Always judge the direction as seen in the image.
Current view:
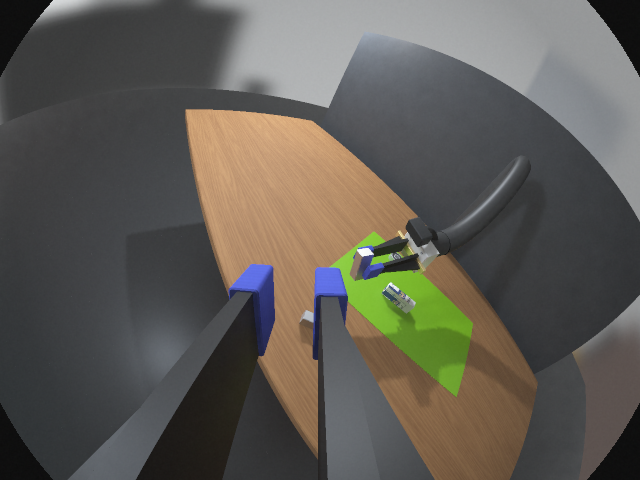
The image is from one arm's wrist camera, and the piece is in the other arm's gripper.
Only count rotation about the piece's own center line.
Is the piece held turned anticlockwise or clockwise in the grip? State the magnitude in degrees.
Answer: 16° anticlockwise
